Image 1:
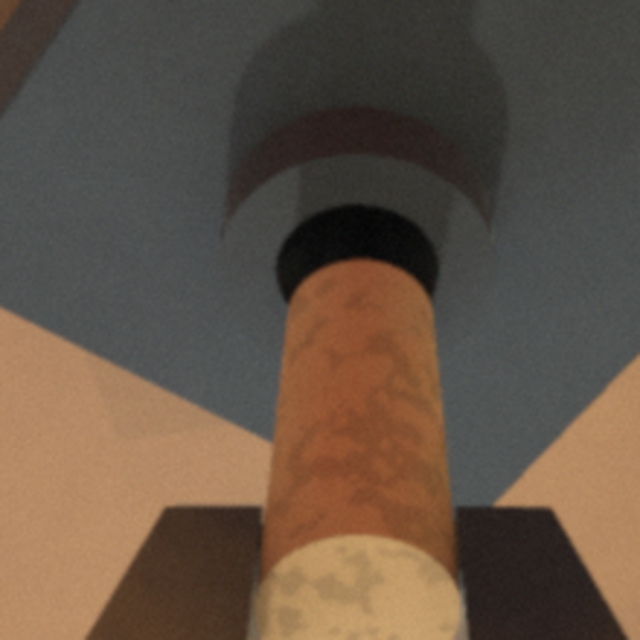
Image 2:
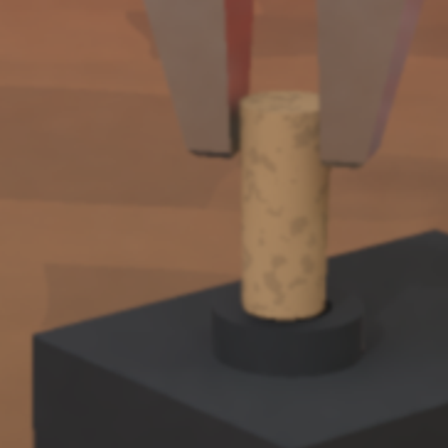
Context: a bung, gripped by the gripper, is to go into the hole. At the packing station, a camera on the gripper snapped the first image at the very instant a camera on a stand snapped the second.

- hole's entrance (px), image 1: [357, 271]
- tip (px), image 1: [360, 319]
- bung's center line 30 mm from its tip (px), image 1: [358, 574]
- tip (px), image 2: [283, 305]
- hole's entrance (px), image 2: [288, 305]
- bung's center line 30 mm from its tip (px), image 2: [286, 123]
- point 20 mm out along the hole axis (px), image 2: [290, 186]
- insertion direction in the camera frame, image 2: [0.02, 0.96, 0.29]
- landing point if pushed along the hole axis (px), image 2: [283, 314]
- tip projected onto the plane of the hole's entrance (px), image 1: [360, 310]

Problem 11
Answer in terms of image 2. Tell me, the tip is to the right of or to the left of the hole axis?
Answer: left

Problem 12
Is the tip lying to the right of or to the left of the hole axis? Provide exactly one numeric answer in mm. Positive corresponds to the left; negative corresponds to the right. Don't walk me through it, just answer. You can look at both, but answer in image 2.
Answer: 1

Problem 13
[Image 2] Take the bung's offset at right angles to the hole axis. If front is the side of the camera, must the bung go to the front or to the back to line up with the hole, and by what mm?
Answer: To the back, 4 mm.
